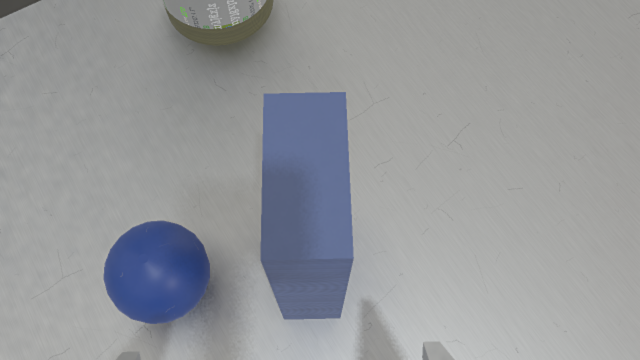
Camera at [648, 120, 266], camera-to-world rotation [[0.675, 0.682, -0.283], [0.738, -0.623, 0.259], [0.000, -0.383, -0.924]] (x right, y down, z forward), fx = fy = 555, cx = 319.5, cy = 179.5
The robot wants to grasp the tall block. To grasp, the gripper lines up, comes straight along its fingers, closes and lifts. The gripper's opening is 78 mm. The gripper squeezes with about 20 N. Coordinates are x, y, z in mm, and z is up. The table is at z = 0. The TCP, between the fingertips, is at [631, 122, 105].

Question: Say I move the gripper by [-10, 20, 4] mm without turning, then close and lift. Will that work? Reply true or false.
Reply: false
